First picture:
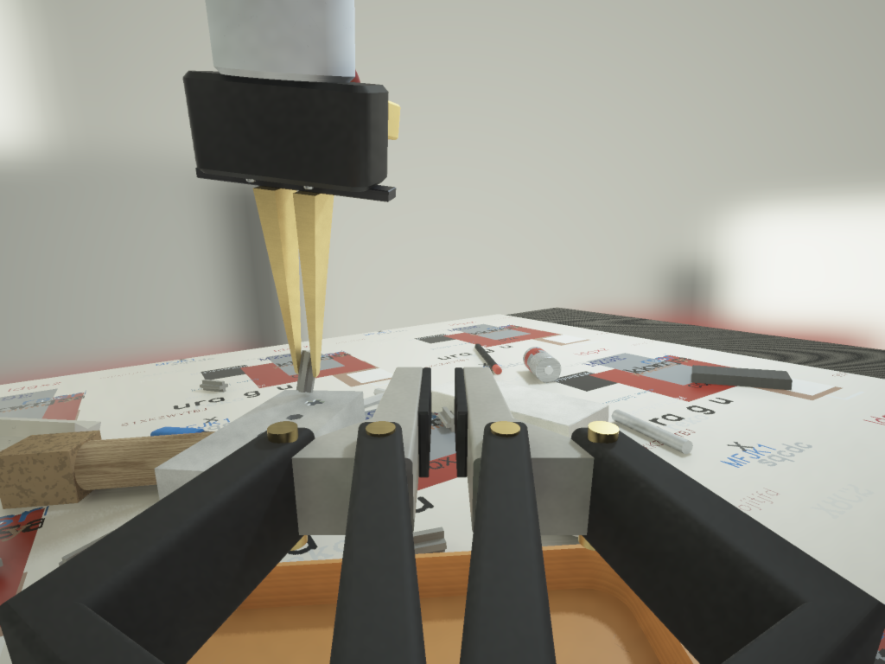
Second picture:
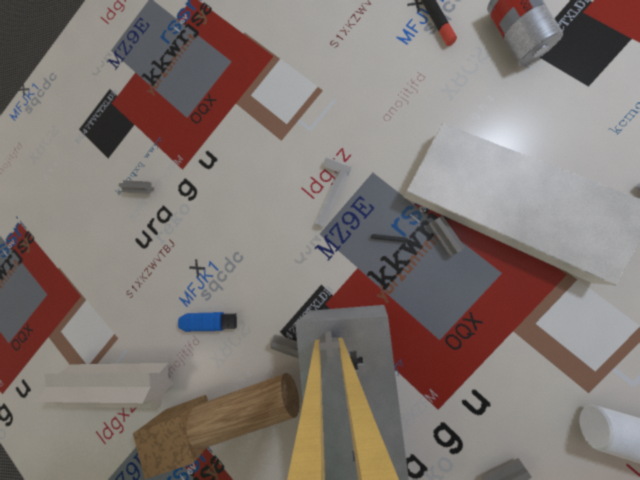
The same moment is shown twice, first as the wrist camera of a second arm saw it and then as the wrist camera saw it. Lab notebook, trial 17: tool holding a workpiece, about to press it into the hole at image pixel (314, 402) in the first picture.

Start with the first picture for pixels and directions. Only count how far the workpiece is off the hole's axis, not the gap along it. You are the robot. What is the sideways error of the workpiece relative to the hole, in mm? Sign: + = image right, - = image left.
-5.9 mm

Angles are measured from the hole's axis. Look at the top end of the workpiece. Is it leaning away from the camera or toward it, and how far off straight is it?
Away from the camera, 5 degrees

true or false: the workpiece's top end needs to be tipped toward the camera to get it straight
true

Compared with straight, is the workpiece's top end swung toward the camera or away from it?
The top end is swung away from the camera.

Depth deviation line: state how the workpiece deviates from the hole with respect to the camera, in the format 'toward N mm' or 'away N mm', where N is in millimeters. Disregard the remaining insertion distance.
away 18.6 mm

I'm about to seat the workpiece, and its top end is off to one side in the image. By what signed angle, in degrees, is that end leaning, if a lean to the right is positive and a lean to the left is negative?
14°
